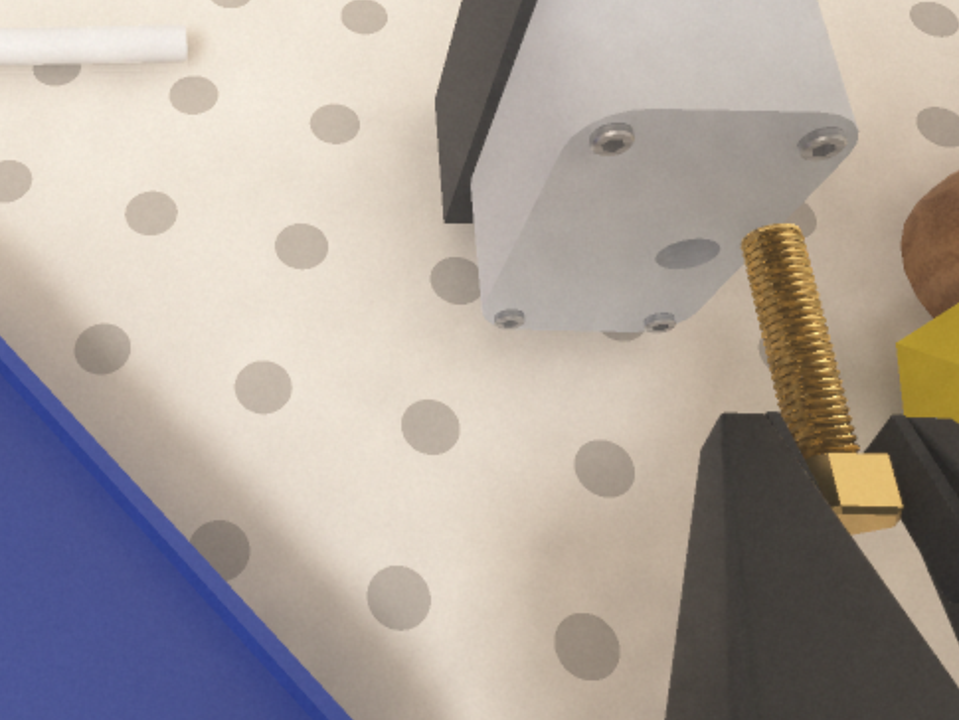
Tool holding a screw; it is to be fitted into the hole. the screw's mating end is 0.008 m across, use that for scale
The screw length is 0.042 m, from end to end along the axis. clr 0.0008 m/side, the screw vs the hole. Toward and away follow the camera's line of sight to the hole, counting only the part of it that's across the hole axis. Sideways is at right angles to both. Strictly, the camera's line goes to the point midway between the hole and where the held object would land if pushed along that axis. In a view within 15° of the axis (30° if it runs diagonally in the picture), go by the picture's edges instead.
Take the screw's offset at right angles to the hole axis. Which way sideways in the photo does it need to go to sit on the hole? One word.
left

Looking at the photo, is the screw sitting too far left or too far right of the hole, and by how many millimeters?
Too far right, 11.3 mm

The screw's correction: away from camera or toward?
Away from the camera.
